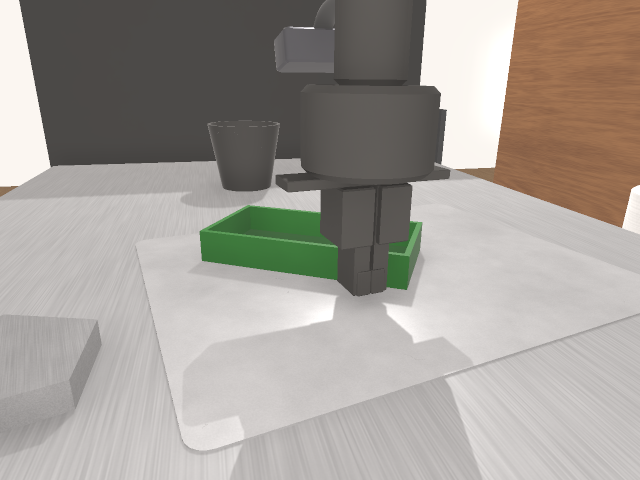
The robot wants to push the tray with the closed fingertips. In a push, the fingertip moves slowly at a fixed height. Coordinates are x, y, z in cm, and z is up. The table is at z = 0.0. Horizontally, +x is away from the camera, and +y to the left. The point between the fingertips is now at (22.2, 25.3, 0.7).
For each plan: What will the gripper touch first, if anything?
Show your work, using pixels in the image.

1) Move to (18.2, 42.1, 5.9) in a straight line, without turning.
Path of the gripper's tip: (361, 286) to (57, 226)
Height above the table: 0.7 cm to 5.9 cm
Nothing is in the way.
Answer: Nothing
